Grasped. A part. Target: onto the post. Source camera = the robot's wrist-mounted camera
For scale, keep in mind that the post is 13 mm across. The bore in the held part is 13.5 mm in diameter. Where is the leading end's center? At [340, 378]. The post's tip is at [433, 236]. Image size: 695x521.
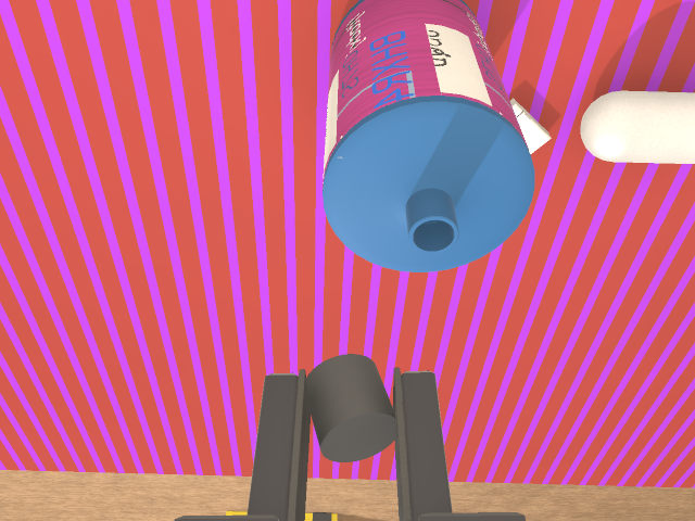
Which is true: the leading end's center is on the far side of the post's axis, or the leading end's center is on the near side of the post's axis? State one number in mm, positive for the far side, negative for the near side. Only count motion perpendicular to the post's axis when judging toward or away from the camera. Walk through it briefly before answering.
Leading end at [340, 378], post at [433, 236]
Gap along the axis ≈ 35.4 mm
Pushed straight on, it lands at [342, 271]
Its miss has a component of 29.3 px to the far side
Scale that way ≈ 2.8 px/mm
Offset = 29.3 / 2.8 = 10.5 mm
Answer: 10.5
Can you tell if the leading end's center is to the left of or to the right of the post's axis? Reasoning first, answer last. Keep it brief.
Leading end at [340, 378], post at [433, 236]
Gap along the axis ≈ 35.4 mm
Pushed straight on, it lands at [342, 271]
Its miss has a component of 93.5 px left
Scale that way ≈ 3.8 px/mm
Offset = 93.5 / 3.8 = 24.6 mm
Answer: left
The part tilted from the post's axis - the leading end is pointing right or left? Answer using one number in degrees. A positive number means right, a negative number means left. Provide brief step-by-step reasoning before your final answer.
Leading end at [340, 378]
10 mm back along its center line: [352, 414]
If it were straight, that would be at [339, 416]
The difference has a component of 12.7 px right
At about 4.61 px/mm, that's 12.7 / 4.61 = 2.8 mm
Its rear end leans asin(2.8 / 10) = 16° that way, so its leading end points left
Answer: -16
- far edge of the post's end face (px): [433, 254]
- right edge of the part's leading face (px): [376, 368]
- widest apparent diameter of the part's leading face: 76 px
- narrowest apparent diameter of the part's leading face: 45 px
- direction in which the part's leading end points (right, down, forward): [-0.27, -0.64, 0.72]
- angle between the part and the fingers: 16 deg
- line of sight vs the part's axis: 54 deg
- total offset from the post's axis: 26.7 mm
